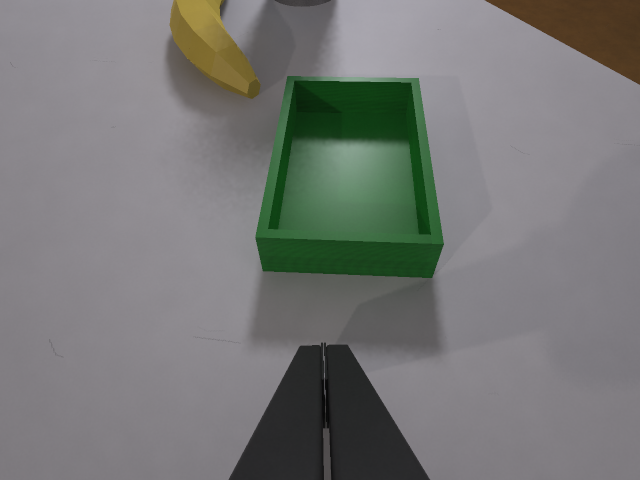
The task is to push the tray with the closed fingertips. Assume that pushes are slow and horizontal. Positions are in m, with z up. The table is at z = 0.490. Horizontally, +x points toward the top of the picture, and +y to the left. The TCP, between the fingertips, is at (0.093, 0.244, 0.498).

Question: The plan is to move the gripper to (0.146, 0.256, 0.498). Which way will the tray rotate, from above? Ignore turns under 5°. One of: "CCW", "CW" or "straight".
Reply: CW

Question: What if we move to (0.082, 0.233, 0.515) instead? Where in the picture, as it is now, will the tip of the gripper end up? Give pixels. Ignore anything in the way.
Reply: (364, 380)

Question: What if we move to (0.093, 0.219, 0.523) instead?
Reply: (417, 326)
